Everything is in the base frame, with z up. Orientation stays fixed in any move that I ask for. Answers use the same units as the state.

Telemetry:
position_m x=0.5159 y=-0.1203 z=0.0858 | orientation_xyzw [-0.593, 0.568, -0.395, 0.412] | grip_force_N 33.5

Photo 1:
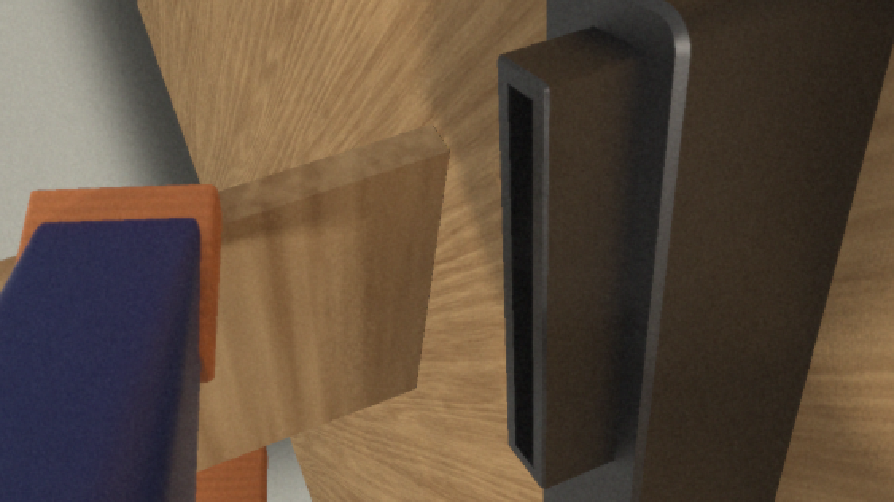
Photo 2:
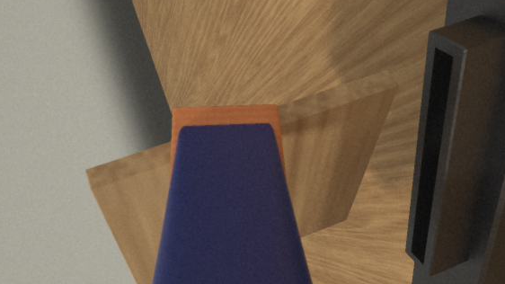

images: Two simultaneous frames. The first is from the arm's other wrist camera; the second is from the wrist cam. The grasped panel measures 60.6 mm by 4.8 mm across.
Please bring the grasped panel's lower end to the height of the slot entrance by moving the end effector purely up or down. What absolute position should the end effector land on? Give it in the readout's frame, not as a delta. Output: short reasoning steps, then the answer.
Now at x=0.5159 y=-0.1203 z=0.0858
Move by x=0.0000 y=0.0000 z=-0.0073
x: 0.5159 + 0.0000 = 0.5159
y: -0.1203 + 0.0000 = -0.1203
z: 0.0858 - 0.0073 = 0.0785
Answer: x=0.5159 y=-0.1203 z=0.0785
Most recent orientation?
[-0.593, 0.568, -0.395, 0.412]
